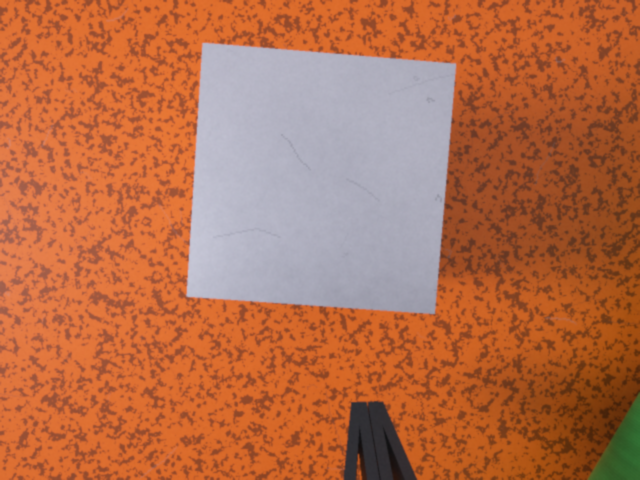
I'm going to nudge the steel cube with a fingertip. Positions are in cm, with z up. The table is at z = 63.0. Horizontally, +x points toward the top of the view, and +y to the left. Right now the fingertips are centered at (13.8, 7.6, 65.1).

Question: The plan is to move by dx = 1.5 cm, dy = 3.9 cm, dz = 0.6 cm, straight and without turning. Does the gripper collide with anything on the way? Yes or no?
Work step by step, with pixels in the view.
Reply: Path of the gripper's tip: (366, 413) to (151, 347)
Height above the table: 2.1 cm to 2.7 cm
Nothing is in the way.
Answer: No
